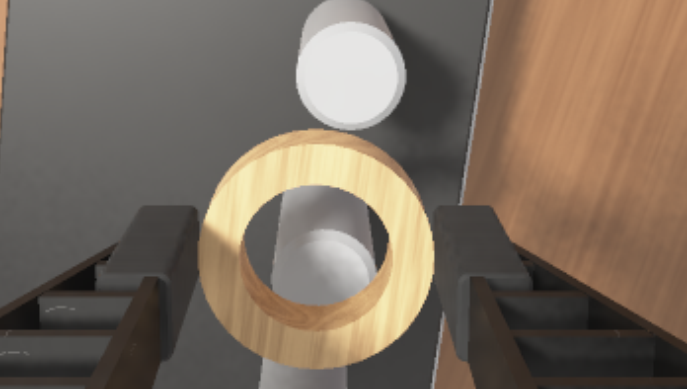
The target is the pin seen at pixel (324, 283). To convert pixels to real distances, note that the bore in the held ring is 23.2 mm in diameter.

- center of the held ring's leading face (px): (316, 237)
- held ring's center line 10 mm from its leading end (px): (316, 258)
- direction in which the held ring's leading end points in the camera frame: [0.00, -0.19, 0.98]
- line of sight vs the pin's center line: 21 degrees
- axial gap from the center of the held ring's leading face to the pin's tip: 20 mm
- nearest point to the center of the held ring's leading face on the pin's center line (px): (324, 329)
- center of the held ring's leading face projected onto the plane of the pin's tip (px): (317, 200)
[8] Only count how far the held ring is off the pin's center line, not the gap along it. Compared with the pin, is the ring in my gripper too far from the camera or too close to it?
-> It's too close to the camera.
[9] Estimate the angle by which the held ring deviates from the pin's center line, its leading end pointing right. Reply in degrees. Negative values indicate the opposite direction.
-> 0
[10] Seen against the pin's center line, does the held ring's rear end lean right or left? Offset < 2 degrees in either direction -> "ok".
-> ok
